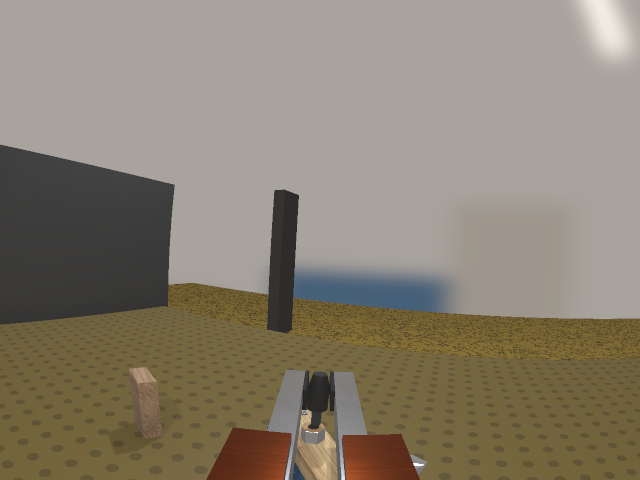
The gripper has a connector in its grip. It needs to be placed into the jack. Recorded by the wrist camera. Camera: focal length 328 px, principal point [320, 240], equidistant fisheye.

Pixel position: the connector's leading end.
[315, 424]

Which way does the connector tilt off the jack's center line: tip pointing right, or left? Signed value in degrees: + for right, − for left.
-2

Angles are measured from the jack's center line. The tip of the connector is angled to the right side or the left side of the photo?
It is angled to the left side.

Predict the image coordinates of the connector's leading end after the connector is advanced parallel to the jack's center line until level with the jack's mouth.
[315, 424]

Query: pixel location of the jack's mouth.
[313, 426]

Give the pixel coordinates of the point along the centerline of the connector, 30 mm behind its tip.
[320, 376]

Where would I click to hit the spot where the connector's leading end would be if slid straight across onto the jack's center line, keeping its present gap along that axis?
[313, 426]

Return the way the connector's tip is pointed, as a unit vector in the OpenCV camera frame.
[-0.08, 1.00, -0.03]

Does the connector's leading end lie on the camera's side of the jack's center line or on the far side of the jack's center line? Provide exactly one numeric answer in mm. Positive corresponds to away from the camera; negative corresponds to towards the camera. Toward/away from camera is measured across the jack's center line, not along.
2.4

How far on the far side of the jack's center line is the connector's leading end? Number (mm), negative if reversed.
2.4

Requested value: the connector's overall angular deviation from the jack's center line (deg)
2 deg
